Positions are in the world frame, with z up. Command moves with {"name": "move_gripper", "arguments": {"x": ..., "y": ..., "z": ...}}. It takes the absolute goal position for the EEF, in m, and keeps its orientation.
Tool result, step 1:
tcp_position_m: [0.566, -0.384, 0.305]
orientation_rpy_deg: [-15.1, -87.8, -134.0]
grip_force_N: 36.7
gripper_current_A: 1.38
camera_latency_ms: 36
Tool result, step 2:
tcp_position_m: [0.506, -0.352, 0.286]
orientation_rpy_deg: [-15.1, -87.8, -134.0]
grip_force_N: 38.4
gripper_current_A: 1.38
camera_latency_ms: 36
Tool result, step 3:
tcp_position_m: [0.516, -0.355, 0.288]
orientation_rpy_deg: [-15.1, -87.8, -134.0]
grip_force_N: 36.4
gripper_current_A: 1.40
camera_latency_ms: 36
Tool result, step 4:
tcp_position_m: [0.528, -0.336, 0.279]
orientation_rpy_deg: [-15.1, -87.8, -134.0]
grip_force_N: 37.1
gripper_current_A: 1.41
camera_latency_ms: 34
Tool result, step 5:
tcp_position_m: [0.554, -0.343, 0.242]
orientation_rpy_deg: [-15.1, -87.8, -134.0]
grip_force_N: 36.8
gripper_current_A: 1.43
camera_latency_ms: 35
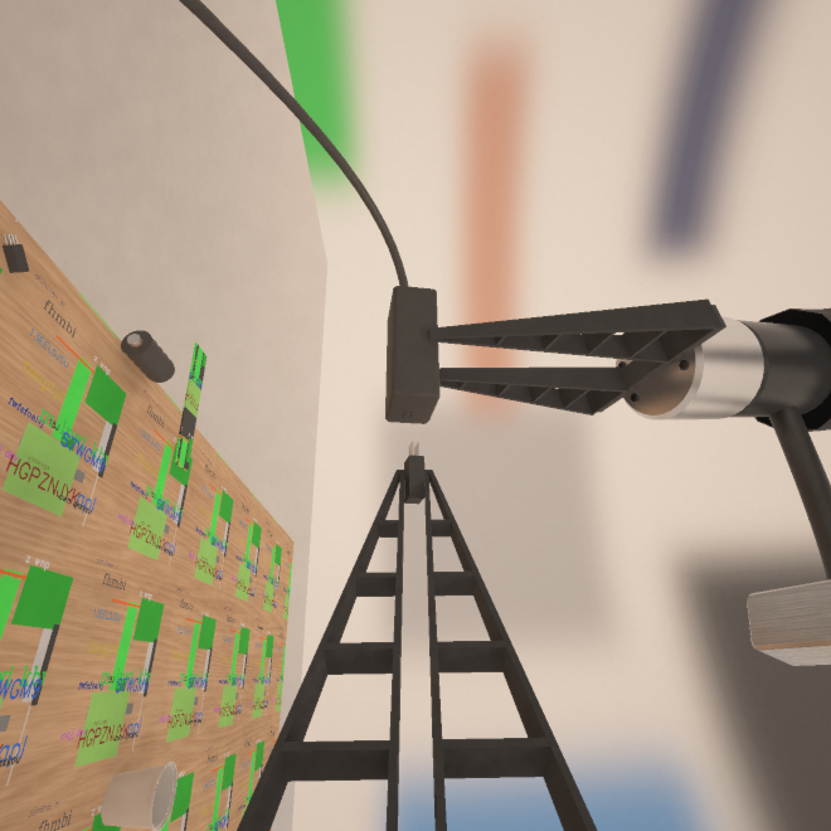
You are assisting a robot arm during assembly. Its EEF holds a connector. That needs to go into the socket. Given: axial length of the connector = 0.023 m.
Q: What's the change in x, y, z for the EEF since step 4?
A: [0.026, -0.007, -0.037]

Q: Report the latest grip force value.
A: 36.8 N
